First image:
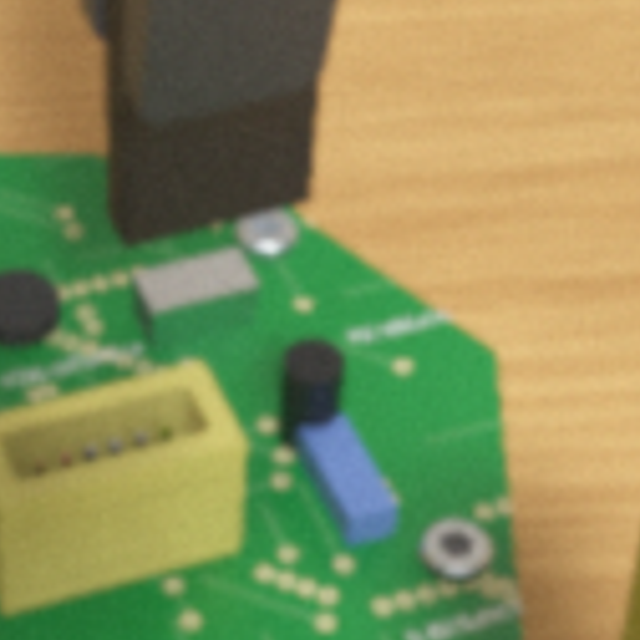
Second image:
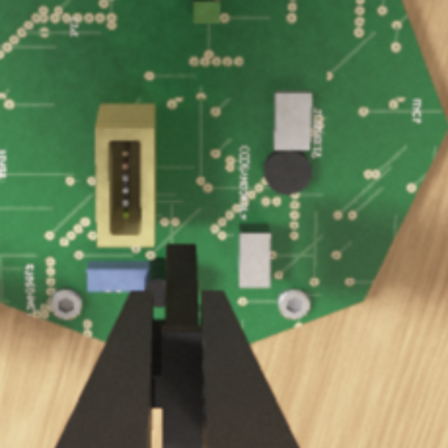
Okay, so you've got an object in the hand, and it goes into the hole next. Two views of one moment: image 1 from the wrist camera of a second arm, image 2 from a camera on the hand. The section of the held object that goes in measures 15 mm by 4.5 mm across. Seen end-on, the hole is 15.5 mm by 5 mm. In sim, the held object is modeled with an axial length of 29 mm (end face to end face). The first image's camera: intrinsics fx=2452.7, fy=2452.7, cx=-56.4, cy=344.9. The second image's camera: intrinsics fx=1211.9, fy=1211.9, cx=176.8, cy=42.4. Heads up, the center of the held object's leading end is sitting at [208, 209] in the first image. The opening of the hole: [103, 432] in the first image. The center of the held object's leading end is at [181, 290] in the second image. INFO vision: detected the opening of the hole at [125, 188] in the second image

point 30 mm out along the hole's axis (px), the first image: [102, 127]
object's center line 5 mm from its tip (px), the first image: [210, 158]
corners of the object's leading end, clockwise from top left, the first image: [103, 213], [290, 167], [313, 205], [124, 252]
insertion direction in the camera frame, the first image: [0.05, 0.70, 0.71]
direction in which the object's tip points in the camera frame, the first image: [0.05, 0.70, 0.71]
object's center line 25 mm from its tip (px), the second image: [181, 377]
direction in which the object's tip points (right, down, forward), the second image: [0.00, -0.24, 0.97]
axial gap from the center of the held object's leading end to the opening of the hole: 11.7 mm
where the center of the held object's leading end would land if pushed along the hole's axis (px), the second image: [181, 257]
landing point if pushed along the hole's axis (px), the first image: [204, 319]

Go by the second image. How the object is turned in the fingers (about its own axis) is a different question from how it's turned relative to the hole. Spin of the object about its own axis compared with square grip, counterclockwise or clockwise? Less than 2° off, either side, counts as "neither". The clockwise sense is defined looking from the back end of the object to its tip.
neither

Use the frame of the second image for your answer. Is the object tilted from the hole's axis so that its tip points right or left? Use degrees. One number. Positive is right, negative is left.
0

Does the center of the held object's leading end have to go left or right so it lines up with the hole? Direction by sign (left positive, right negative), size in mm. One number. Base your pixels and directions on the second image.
9.2

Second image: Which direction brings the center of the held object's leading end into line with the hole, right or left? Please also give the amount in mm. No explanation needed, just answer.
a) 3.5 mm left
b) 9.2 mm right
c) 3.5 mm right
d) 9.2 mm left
d

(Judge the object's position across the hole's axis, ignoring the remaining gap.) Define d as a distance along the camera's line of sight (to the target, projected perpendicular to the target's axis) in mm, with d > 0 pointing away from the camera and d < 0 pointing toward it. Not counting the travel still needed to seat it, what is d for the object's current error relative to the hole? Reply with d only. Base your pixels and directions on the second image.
11.0

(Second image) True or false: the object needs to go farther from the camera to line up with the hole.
False

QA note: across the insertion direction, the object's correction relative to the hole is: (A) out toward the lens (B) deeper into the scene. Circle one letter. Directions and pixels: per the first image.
A
